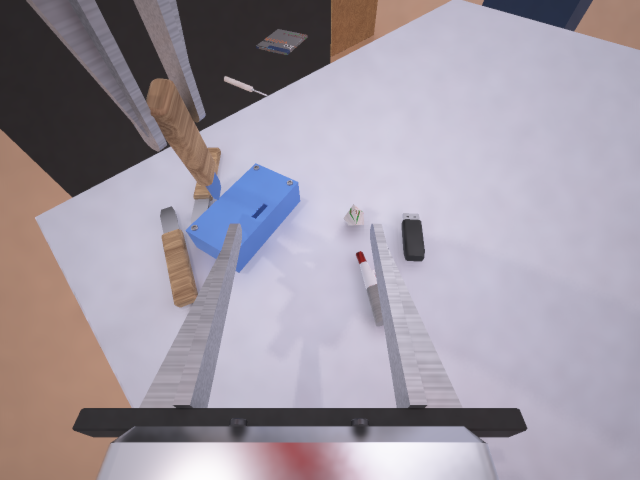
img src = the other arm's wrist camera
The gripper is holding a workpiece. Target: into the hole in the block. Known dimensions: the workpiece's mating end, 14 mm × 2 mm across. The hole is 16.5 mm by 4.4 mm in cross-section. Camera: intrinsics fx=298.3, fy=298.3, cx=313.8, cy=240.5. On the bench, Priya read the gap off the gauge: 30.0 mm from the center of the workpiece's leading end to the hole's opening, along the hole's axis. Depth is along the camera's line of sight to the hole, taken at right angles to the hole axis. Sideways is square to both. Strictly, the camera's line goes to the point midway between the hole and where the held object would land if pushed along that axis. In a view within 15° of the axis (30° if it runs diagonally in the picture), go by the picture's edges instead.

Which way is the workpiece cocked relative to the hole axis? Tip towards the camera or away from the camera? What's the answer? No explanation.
away
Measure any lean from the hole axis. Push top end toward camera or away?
away
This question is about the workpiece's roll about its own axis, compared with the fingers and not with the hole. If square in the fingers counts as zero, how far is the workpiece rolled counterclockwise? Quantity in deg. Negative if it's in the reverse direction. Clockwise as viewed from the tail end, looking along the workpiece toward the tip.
29
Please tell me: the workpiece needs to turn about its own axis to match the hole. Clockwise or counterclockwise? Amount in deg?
27° clockwise
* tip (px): (219, 193)
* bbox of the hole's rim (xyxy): [251, 203, 267, 218]
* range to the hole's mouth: 25.9 cm
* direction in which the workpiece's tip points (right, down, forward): [-0.07, 0.24, 0.97]
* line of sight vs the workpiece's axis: 26°
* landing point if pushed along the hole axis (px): (230, 218)
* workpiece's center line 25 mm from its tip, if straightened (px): (208, 168)
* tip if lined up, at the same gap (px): (252, 185)
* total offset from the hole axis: 25.2 mm
